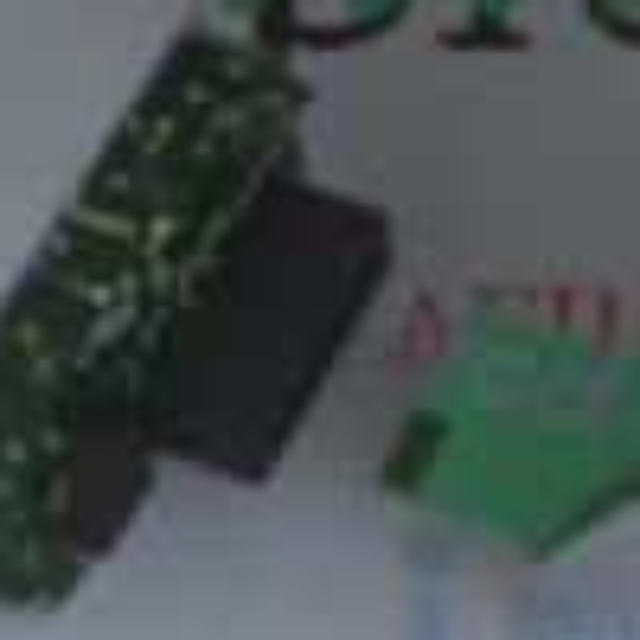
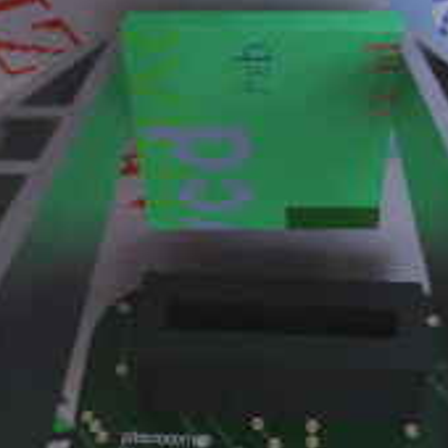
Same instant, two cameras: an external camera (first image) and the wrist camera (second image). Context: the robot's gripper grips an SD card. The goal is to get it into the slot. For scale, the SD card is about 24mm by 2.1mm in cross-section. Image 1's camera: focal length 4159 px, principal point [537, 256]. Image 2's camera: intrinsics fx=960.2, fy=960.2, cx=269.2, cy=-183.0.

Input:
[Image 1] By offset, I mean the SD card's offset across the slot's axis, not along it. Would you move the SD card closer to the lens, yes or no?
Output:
Yes

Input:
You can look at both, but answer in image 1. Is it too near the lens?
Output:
No

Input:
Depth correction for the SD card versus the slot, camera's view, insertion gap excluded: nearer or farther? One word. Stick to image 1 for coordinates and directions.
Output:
nearer

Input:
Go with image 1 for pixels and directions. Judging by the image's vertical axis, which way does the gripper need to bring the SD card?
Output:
Up

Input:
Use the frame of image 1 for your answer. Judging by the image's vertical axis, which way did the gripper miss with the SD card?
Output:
Down

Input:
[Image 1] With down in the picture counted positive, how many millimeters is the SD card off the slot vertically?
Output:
1.1 mm
